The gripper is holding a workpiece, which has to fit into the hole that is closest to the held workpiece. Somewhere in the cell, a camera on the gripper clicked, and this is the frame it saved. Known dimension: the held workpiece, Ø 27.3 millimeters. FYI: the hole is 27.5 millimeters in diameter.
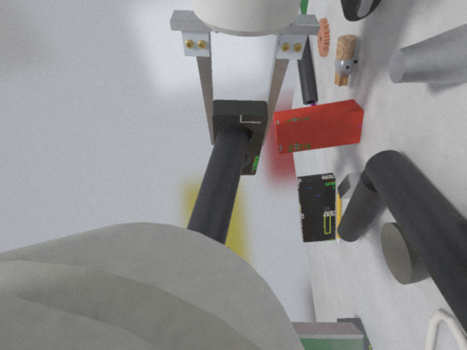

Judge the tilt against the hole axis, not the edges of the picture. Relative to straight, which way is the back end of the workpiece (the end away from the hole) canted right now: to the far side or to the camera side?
Camera side
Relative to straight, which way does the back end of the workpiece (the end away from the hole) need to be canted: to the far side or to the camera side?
Far side
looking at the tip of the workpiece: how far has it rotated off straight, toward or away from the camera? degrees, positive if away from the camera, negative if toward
+4.8°
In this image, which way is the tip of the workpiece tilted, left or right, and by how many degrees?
Right, 11.2 degrees
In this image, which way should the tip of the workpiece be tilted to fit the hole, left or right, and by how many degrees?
Left, 11.2 degrees
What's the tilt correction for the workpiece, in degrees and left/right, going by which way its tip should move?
11.2° left
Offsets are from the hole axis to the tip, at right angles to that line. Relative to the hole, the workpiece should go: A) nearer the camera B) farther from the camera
B
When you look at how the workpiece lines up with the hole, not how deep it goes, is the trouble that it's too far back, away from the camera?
No
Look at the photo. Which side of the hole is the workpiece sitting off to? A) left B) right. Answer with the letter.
A
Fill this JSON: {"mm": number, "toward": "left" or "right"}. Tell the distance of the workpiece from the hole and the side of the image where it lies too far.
{"mm": 3.3, "toward": "left"}
